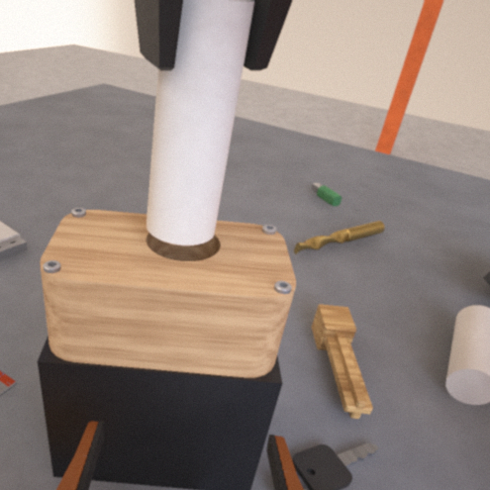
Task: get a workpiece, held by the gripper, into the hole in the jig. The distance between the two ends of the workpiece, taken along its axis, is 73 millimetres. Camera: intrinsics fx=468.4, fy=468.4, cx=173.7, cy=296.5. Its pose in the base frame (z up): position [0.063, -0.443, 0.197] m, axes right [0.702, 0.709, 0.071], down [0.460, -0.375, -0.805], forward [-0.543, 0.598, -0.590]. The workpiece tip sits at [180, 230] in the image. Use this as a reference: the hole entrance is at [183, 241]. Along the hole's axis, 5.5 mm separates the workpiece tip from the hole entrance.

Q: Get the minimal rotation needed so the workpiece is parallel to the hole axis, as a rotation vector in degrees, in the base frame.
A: [2, -1, 0]
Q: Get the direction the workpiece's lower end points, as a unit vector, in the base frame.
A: [-0.01, -0.03, -1.00]
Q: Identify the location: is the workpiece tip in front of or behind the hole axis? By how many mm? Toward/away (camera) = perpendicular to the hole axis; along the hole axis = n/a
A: In front, 1.9 mm
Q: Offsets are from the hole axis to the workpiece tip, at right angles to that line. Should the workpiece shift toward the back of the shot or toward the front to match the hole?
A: Toward the back
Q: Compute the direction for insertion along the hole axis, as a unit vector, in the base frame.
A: [0.00, 0.00, -1.00]
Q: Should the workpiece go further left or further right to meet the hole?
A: right
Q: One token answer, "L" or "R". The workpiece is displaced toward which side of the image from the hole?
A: L
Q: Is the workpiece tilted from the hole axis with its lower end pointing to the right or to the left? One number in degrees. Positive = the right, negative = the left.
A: -2
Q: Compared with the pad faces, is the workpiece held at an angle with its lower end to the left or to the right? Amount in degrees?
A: Left, 2°
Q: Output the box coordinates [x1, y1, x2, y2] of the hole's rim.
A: [145, 223, 220, 261]
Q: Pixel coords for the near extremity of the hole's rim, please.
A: [181, 261]
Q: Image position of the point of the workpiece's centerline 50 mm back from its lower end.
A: [198, 83]
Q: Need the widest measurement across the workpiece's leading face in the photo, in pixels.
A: 61 px
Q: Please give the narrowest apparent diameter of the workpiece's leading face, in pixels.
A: 28 px
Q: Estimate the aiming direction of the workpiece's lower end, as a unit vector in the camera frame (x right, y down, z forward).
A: [-0.10, 0.81, 0.58]
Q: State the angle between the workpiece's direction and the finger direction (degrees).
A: 3°
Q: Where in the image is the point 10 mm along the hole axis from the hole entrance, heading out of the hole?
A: [185, 217]
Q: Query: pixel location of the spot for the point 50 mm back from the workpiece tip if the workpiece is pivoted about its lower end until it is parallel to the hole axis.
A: [193, 83]
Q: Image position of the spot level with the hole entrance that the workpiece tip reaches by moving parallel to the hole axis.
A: [179, 243]
